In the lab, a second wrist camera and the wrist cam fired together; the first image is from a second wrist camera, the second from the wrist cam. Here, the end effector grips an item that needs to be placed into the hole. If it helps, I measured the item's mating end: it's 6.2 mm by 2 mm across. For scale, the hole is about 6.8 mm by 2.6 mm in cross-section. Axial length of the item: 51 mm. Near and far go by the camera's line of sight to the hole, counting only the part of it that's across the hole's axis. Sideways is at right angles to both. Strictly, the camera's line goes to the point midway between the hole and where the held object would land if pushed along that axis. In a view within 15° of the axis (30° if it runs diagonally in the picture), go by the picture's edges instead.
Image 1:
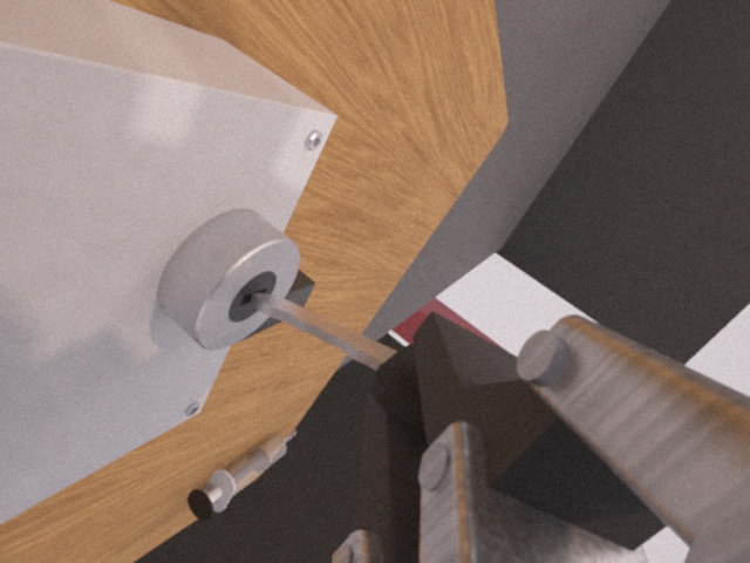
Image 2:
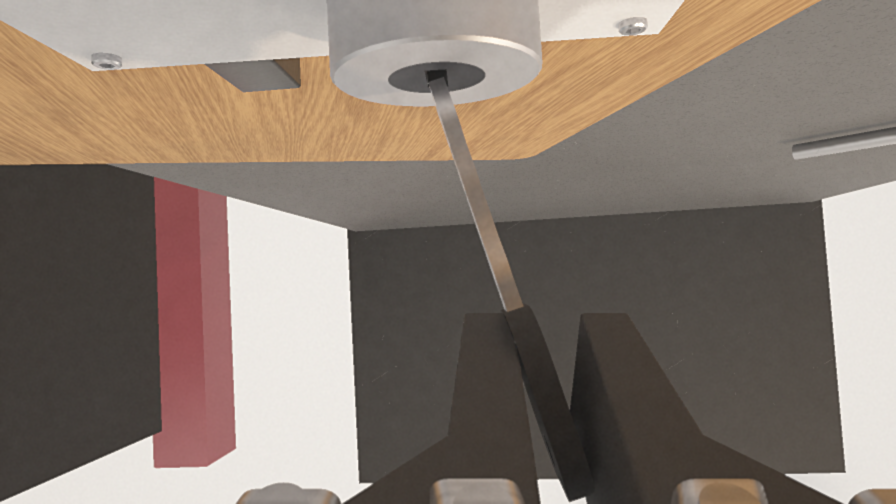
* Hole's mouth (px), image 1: (253, 296)
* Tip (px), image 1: (254, 298)
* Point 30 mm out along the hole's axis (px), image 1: (373, 399)
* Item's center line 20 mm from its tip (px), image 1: (342, 340)
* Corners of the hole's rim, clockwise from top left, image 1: (243, 295), (267, 287), (262, 298), (238, 306)
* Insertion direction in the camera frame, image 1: [-0.77, -0.59, 0.27]
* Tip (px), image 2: (436, 81)
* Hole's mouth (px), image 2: (436, 78)
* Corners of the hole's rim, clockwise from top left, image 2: (424, 70), (446, 68), (448, 85), (427, 87)
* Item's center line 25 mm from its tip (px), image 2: (501, 272)
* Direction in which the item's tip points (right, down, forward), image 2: [-0.32, -0.95, 0.06]
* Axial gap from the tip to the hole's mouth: 0.4 mm
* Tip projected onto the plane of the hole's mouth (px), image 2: (436, 78)
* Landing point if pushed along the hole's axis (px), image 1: (253, 297)
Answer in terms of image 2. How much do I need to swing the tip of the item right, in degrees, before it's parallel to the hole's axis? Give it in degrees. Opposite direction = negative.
15
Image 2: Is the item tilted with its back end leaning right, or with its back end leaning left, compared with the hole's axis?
Right
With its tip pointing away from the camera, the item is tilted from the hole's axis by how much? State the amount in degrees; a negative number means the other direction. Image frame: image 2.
1
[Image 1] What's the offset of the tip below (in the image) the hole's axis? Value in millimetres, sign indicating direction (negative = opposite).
0.0
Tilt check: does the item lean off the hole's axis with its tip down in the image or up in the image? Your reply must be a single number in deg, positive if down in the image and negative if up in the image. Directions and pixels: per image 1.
12
